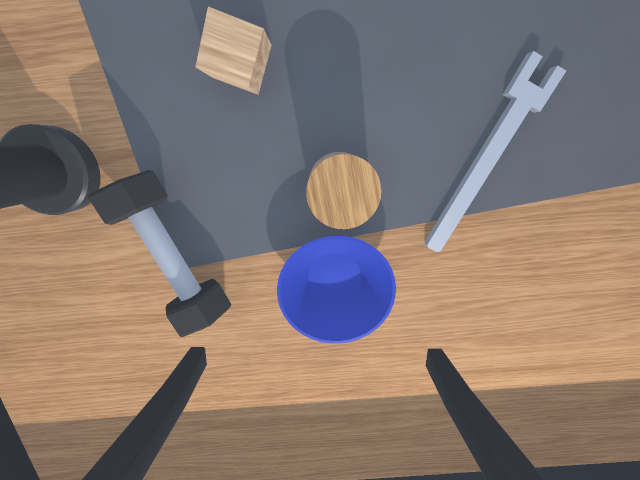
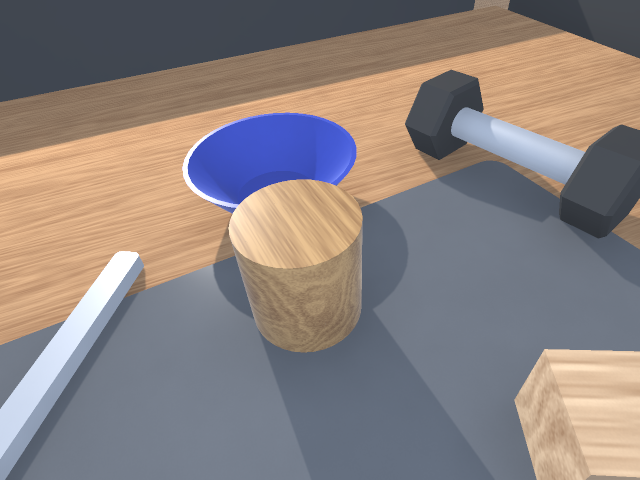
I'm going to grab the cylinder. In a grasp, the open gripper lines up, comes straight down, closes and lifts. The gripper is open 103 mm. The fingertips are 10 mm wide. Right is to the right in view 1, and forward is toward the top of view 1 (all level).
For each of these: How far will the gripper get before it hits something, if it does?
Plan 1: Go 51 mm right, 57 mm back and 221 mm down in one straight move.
About 228 mm
